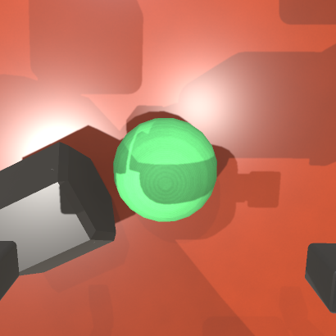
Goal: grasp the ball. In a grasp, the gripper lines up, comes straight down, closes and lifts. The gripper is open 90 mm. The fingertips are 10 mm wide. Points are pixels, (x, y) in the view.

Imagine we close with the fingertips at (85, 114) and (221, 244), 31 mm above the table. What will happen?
It's held firmly, and lifts cleanly.
